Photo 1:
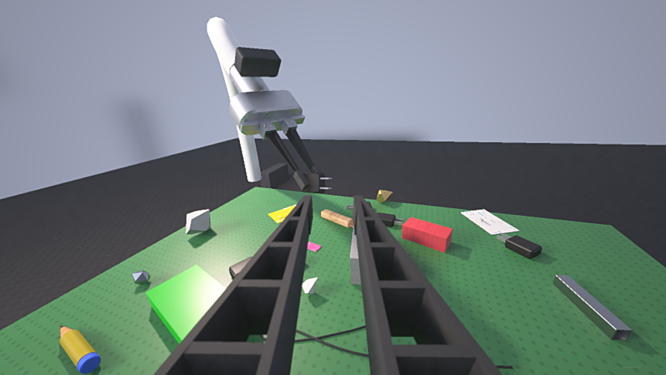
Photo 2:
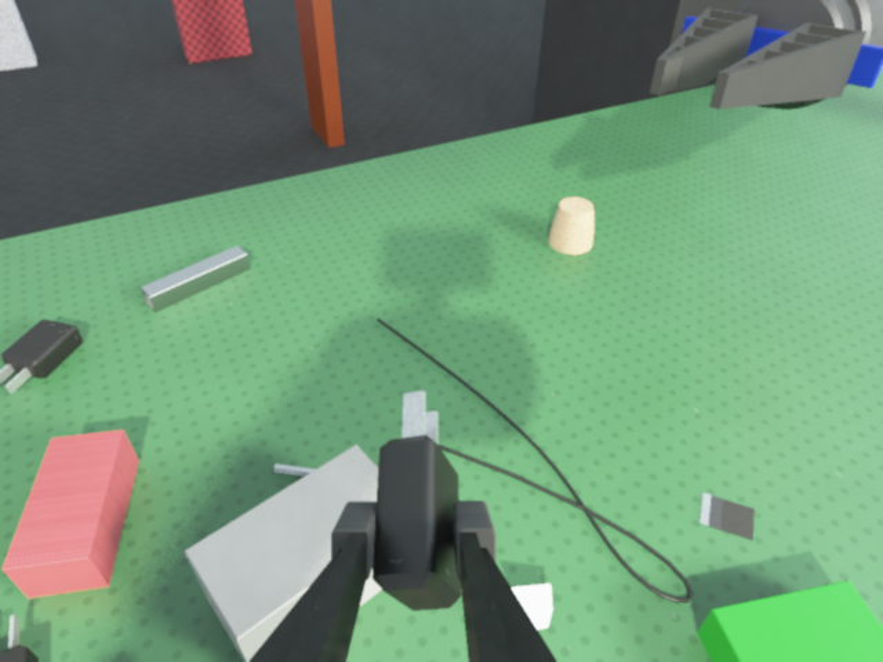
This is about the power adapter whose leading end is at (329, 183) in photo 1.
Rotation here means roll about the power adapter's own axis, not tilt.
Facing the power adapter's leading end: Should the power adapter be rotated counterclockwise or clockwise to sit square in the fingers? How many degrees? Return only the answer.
17 deg counterclockwise
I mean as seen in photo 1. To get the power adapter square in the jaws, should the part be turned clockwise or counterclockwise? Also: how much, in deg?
17 deg counterclockwise
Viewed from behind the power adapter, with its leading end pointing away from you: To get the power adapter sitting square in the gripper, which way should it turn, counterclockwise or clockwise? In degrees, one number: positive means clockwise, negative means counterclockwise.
+17
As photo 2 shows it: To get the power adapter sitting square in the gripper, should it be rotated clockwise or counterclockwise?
clockwise
